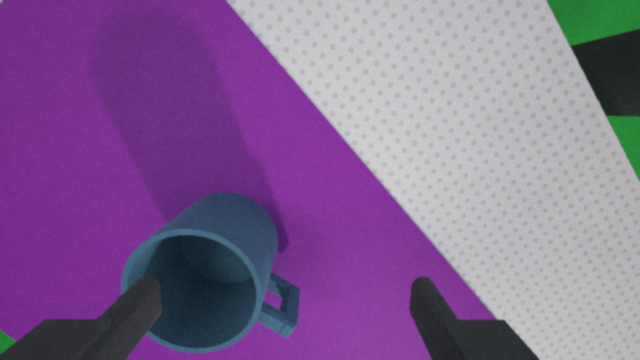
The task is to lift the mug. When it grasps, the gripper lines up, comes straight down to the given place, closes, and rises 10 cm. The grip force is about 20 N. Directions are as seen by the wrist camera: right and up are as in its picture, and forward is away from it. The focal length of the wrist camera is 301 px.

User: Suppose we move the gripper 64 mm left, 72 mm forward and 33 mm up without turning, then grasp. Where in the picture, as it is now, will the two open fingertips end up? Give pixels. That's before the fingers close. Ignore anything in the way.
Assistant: (119, 197) and (273, 199)

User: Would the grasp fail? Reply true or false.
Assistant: true
